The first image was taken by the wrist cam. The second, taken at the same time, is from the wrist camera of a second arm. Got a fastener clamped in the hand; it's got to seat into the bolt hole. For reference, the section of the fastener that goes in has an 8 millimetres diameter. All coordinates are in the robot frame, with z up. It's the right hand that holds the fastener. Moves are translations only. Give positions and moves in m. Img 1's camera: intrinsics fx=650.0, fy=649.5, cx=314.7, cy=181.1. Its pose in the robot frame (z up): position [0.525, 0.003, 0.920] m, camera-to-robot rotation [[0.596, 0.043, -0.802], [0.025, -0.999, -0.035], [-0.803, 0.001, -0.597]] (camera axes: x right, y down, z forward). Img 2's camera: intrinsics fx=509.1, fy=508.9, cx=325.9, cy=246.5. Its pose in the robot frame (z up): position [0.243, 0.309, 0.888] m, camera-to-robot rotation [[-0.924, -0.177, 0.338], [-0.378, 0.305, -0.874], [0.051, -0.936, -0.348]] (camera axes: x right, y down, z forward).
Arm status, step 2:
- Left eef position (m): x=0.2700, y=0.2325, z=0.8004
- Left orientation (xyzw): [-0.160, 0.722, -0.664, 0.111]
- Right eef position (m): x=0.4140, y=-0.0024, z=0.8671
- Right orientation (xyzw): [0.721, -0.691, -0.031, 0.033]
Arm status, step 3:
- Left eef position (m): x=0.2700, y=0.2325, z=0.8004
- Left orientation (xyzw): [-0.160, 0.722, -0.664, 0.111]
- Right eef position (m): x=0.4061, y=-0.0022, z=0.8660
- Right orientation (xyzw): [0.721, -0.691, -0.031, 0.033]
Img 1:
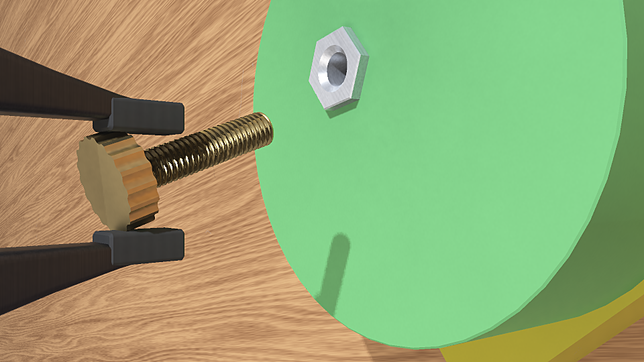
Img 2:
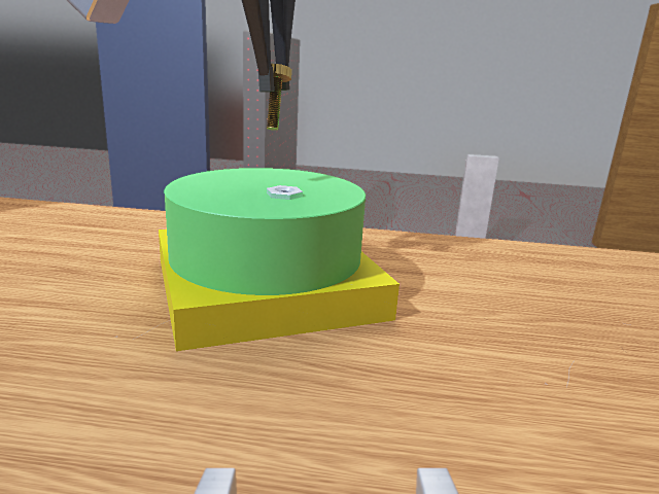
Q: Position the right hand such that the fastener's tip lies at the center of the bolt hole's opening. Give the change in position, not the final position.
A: x=-0.0189, y=0.0185, z=-0.0339
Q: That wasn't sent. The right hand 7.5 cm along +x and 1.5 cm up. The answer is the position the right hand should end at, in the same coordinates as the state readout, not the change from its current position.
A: x=0.4811, y=-0.0022, z=0.8810
